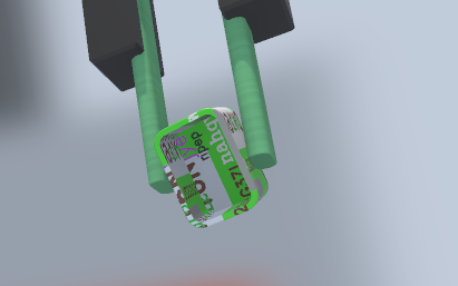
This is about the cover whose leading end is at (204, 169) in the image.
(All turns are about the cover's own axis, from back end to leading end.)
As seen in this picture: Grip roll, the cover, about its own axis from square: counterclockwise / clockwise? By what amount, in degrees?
counterclockwise, 10.0°

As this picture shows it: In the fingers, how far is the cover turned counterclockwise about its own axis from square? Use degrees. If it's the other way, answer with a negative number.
10.0

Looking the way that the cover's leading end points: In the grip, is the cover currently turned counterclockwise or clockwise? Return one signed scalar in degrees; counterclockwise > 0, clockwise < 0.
-10.0

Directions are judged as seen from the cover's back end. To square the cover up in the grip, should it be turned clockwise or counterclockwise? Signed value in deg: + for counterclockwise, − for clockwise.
10.0
